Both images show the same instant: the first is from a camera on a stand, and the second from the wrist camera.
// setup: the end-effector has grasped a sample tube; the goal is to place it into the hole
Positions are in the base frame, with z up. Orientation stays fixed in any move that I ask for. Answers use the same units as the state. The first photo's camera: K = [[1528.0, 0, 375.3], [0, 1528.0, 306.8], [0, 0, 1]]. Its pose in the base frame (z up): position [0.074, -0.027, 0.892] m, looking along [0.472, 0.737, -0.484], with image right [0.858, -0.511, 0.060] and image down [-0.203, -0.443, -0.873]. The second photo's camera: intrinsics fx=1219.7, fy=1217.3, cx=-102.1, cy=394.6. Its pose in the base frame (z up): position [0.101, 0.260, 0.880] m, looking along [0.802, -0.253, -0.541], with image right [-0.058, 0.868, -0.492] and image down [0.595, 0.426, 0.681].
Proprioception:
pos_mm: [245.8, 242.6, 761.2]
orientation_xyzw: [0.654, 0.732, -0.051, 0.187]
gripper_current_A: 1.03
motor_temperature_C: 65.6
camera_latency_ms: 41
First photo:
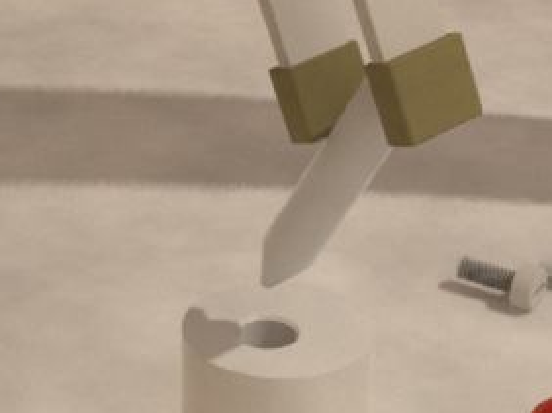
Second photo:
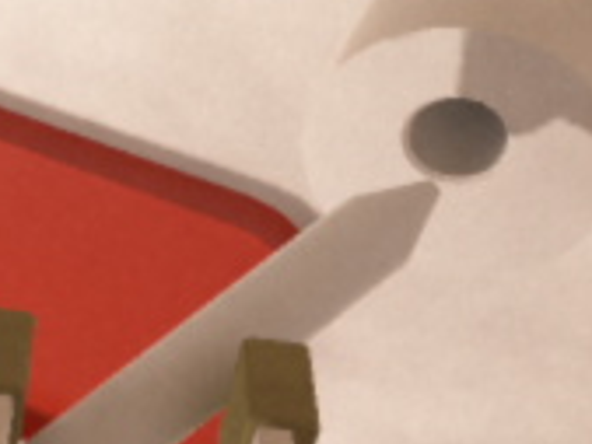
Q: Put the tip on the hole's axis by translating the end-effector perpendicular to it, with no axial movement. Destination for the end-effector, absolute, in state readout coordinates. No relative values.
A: [246.4, 243.1, 761.2]

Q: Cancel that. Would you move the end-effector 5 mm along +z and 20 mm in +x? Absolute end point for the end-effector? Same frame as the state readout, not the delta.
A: [265.8, 242.6, 766.2]
